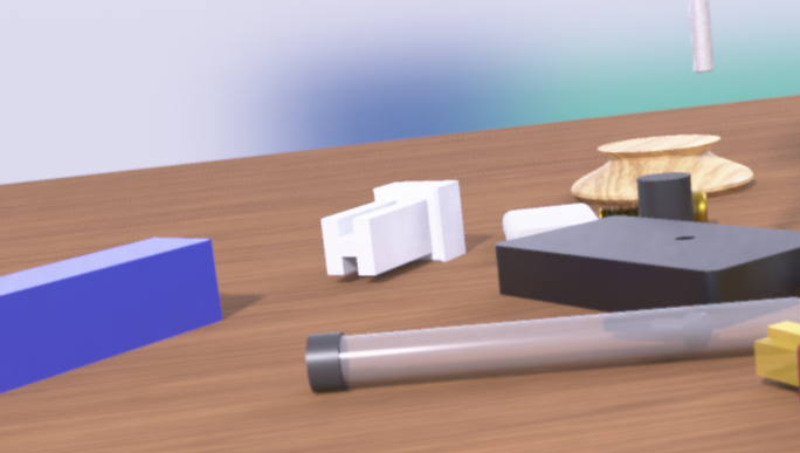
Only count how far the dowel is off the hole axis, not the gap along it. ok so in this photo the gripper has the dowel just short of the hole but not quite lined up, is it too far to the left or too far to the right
too far to the right
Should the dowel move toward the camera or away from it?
away
